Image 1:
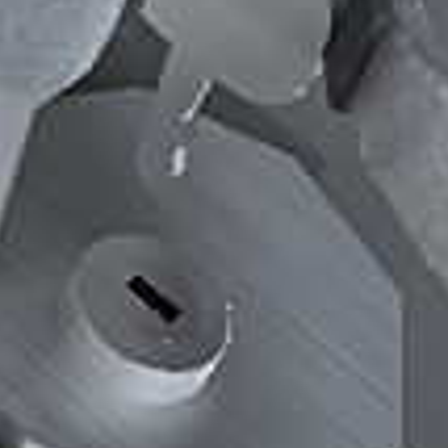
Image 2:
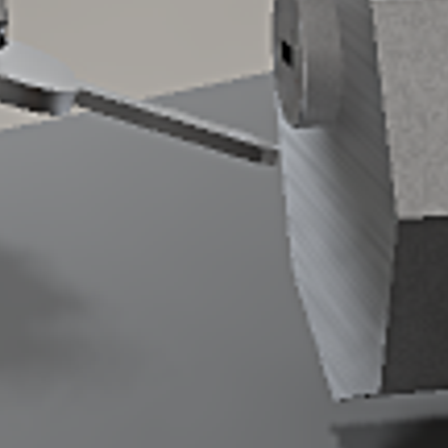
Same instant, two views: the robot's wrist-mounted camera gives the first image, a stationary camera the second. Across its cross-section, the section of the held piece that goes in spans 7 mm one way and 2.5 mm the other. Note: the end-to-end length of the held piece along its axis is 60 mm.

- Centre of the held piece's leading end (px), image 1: [154, 183]
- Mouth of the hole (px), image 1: [153, 299]
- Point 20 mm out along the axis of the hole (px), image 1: [215, 191]
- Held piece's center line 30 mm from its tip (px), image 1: [197, 61]
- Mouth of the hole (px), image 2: [286, 53]
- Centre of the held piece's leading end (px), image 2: [276, 155]
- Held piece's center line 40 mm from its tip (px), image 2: [19, 73]
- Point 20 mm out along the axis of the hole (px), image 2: [157, 61]
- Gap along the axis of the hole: 4.2 mm
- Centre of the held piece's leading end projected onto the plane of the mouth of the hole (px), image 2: [304, 153]
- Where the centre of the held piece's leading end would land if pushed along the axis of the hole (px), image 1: [143, 204]

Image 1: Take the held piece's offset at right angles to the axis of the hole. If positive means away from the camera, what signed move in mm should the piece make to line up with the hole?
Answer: -14.5 mm

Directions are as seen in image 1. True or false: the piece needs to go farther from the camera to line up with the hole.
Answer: False

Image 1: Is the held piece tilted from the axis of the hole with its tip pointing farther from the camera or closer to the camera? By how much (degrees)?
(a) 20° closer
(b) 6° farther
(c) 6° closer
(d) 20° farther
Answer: d

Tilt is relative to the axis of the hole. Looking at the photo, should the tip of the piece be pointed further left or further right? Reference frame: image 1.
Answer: It should be pointed further left.

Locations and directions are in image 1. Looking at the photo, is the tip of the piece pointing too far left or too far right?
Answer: It's pointing too far right.

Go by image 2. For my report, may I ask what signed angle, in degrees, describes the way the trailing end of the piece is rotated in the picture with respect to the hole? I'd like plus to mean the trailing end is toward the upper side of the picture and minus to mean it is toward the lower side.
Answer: +20°

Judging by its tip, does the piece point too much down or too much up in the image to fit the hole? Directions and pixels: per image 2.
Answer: down
